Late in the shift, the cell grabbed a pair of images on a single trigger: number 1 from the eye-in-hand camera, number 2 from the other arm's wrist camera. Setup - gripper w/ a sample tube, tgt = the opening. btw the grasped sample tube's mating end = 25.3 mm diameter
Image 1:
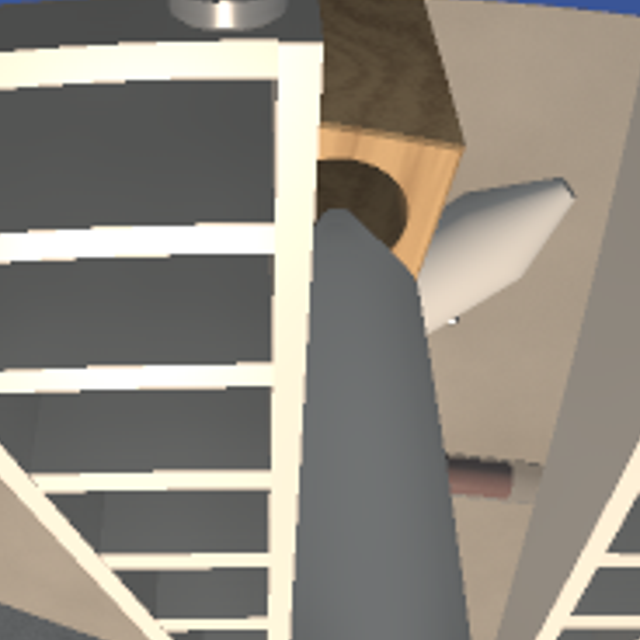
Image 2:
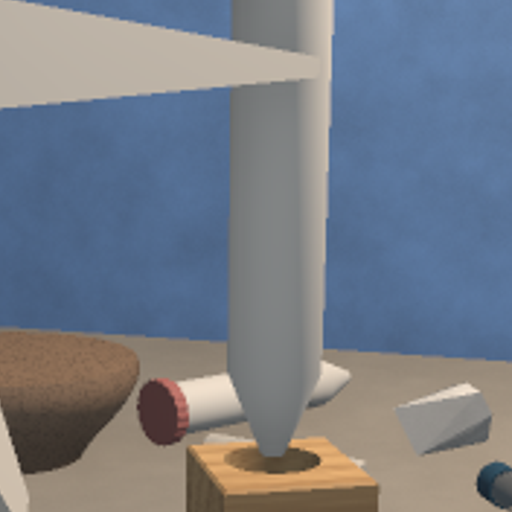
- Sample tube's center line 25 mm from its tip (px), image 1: [346, 311]
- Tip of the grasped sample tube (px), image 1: [337, 221]
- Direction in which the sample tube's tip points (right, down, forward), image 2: [-0.03, 0.97, 0.26]
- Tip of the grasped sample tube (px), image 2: [272, 453]
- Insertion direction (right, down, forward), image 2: [-0.03, 0.96, 0.26]
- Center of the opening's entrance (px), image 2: [272, 459]
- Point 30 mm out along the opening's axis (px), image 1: [346, 325]
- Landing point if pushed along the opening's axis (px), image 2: [272, 459]
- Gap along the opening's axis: 1.5 mm
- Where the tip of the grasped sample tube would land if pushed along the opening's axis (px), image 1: [336, 216]
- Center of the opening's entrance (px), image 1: [336, 216]
